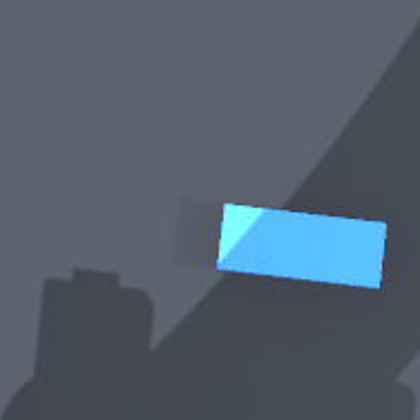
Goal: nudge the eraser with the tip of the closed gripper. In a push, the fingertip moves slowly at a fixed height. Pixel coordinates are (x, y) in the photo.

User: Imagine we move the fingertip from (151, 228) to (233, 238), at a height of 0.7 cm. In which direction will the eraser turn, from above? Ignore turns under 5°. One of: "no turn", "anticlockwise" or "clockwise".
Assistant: no turn
